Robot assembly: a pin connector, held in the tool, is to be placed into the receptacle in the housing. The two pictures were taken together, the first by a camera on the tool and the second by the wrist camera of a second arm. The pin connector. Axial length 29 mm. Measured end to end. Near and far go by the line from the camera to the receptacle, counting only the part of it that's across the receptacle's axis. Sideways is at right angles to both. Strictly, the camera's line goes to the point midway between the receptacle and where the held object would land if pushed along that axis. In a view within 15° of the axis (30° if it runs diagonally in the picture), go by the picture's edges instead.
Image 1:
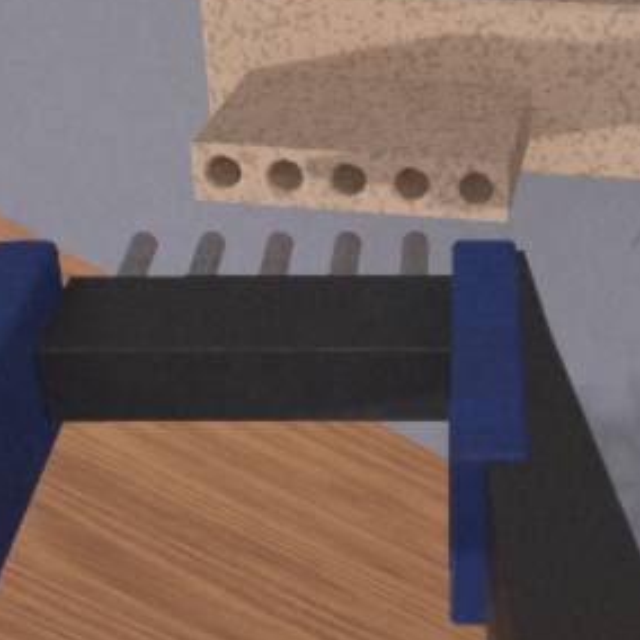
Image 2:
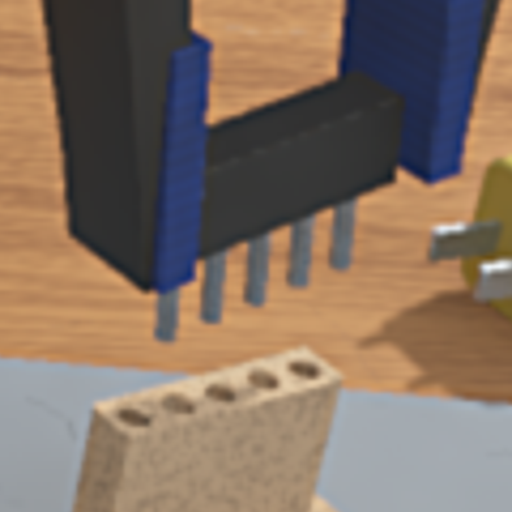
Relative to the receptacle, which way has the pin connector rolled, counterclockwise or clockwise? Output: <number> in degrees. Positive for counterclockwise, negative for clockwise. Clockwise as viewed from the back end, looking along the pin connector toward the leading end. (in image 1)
0
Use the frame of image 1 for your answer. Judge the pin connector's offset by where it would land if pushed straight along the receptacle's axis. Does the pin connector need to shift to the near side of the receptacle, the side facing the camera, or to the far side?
near
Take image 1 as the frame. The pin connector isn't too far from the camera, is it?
Yes, it is.
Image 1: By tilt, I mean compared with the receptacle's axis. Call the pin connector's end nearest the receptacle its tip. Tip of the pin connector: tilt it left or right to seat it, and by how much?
Right by 8°
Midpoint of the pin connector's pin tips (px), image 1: (280, 243)
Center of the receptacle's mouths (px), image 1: (348, 181)
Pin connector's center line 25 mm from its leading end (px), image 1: (251, 363)
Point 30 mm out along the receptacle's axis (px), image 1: (283, 306)
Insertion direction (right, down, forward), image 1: [0.15, -0.44, 0.89]
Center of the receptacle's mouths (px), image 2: (220, 391)
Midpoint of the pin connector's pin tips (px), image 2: (254, 300)
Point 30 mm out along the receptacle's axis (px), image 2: (263, 205)
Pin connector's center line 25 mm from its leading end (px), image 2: (267, 149)
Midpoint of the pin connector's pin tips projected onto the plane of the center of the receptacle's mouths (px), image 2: (237, 373)
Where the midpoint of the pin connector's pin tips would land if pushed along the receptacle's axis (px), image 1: (306, 196)
